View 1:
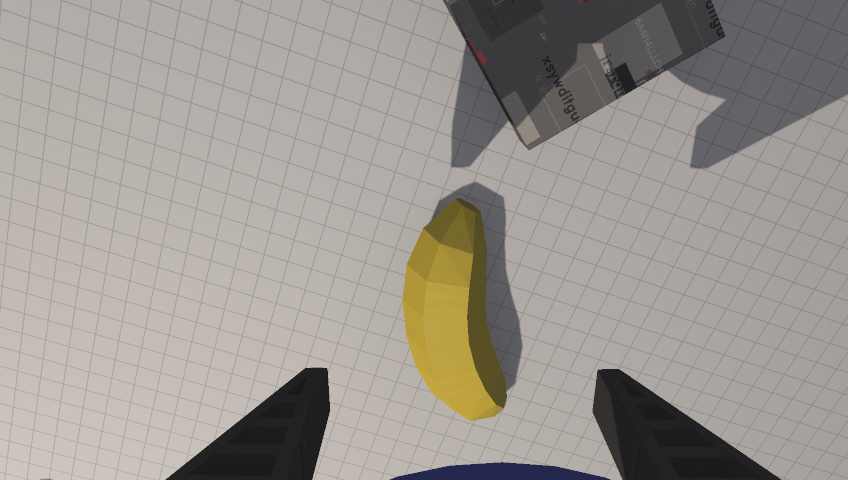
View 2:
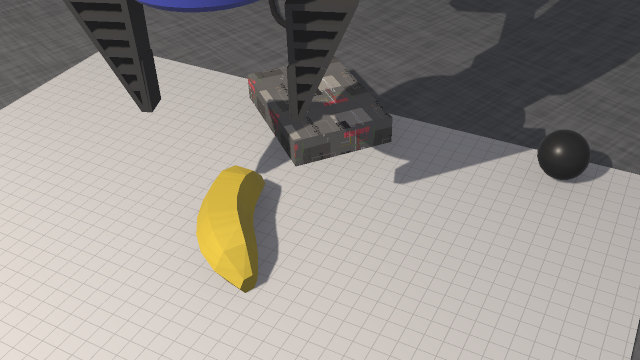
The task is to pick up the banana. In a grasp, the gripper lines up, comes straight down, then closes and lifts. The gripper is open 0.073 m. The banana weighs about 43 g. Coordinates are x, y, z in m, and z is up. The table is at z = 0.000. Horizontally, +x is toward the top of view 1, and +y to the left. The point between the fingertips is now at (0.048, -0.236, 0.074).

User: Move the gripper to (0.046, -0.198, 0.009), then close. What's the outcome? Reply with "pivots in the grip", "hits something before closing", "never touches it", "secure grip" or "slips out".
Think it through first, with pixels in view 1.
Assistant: Open fingertips: (258, 294) and (447, 295)
Their height above the table: 0.009 m
Way in: a finger hits the banana at (449, 333).
Answer: hits something before closing
